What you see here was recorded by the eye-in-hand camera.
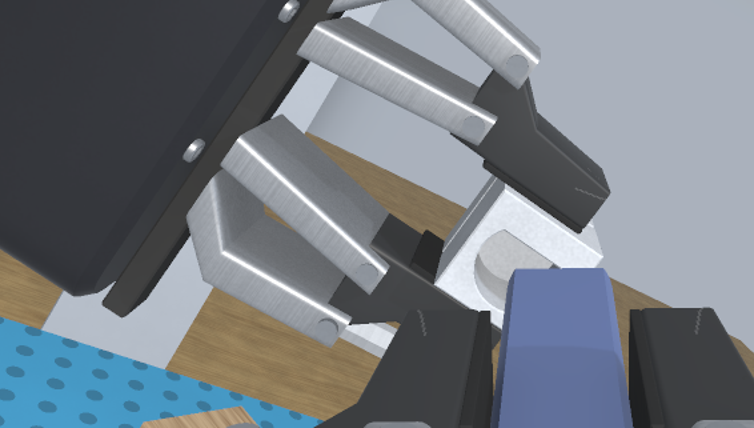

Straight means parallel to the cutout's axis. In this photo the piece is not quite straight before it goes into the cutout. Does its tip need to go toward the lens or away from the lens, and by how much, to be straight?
Away from the lens, 4°

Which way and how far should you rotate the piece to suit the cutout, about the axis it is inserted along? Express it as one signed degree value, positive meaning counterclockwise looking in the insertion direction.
-37°

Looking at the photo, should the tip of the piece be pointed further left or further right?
It should be pointed further left.

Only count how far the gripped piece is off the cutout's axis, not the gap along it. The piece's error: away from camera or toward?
Toward the camera.

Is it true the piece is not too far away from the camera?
Yes

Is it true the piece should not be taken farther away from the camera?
No

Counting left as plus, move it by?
7.2 mm
